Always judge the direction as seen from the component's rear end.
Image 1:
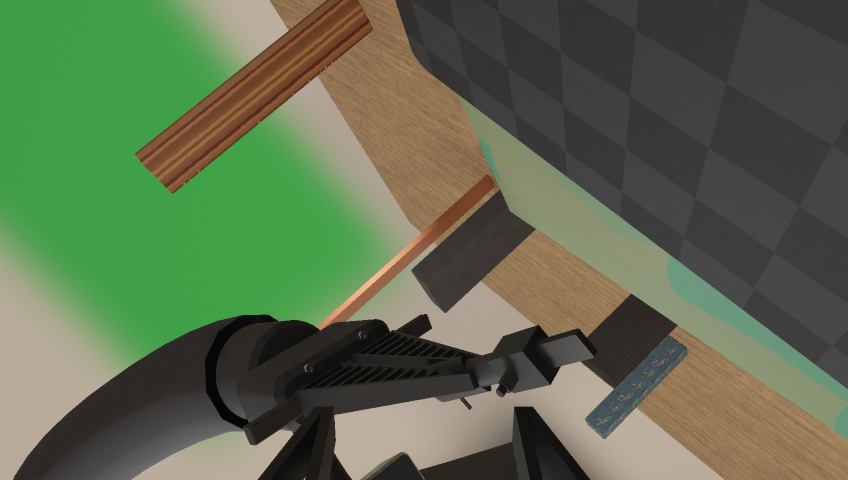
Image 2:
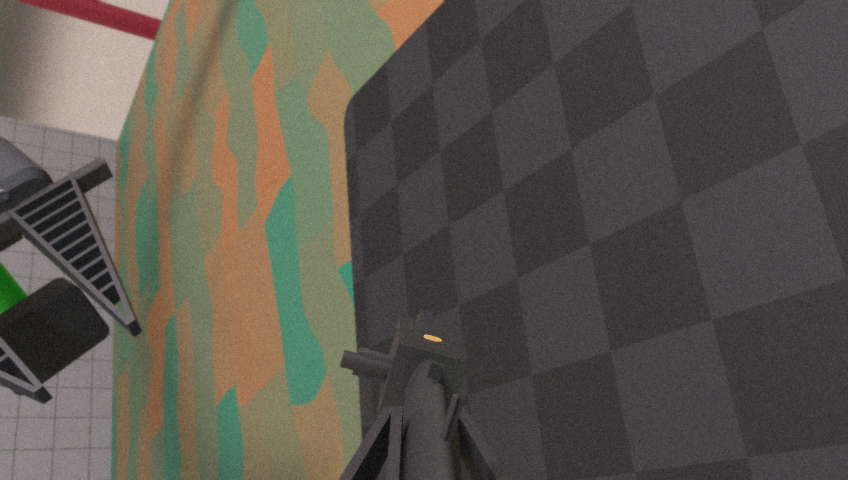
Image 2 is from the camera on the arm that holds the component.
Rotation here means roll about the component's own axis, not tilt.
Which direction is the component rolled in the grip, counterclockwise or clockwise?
clockwise
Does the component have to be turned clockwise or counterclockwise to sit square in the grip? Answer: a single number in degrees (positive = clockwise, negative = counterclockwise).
-16
